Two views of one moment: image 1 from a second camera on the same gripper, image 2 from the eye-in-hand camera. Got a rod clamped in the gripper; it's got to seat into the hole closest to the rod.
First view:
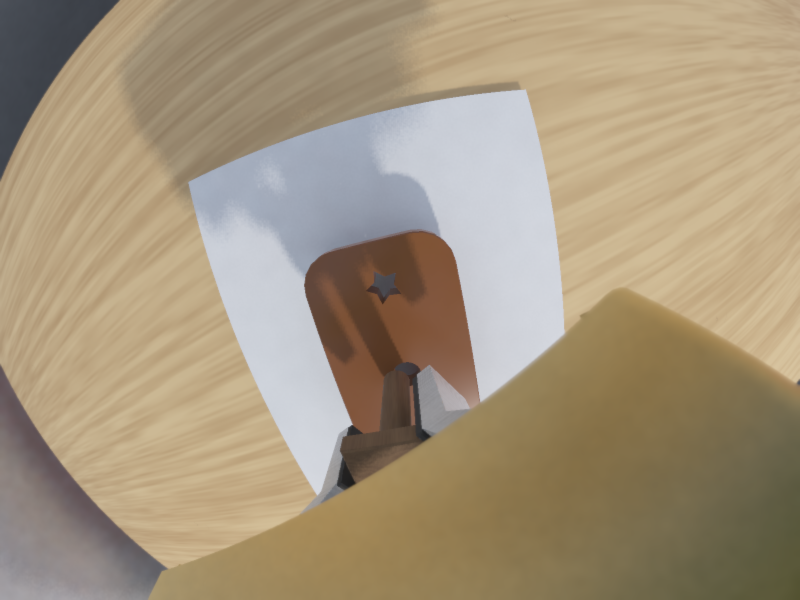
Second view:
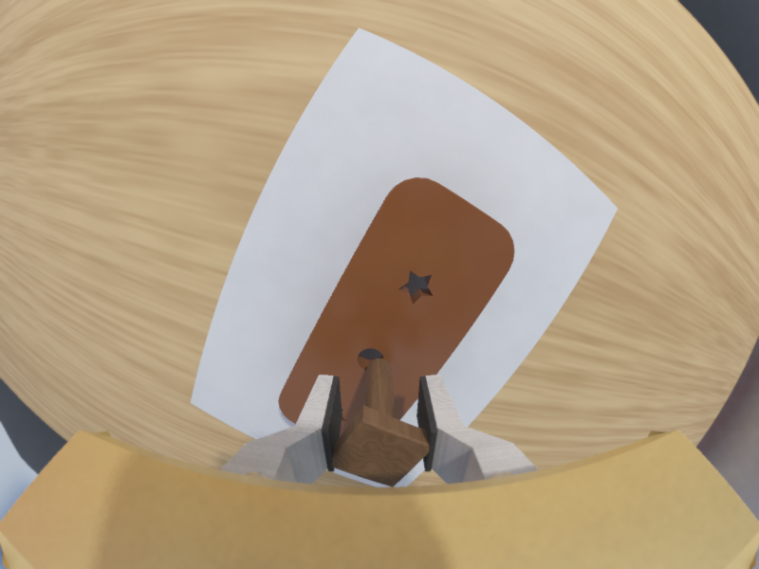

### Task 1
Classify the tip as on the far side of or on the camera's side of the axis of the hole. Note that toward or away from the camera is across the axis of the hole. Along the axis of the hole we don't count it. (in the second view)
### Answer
far side
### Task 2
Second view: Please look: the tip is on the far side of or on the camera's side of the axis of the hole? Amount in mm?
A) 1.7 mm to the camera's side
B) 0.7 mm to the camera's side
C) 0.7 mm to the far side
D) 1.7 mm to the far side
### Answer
D
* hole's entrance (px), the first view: (407, 374)
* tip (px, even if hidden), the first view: (396, 380)
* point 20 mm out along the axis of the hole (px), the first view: (408, 409)
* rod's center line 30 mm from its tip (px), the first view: (395, 440)
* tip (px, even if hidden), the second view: (379, 367)
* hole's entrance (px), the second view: (370, 359)
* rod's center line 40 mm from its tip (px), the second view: (379, 451)
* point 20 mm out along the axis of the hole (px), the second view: (369, 393)
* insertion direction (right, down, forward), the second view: [0.00, -0.30, 0.95]
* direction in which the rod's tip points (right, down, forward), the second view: [0.00, -0.30, 0.95]
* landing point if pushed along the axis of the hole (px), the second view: (379, 364)
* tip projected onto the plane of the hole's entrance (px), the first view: (396, 376)
